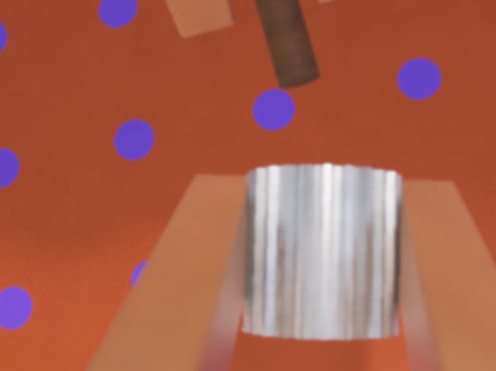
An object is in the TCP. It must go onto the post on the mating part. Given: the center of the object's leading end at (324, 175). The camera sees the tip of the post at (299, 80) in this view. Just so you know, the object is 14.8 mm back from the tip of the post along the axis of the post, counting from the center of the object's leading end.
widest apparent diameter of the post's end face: 43 px
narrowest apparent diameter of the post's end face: 10 px
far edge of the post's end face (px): (301, 85)
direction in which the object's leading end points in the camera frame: [0.02, -1.00, 0.07]
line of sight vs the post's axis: 76.3°
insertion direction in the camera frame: [-0.27, -0.96, 0.04]
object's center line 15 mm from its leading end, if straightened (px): (351, 269)
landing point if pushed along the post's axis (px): (298, 84)

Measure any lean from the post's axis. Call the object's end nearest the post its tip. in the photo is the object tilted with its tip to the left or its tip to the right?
right

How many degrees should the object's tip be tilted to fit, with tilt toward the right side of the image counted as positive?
-17.2°

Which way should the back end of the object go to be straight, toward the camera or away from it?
Away from the camera, by 2.0°.

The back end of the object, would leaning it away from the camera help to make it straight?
Yes

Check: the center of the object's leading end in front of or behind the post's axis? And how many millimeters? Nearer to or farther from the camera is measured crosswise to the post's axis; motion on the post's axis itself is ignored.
behind, 2 mm

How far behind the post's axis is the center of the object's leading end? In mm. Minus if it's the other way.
2
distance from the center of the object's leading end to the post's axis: 2 mm
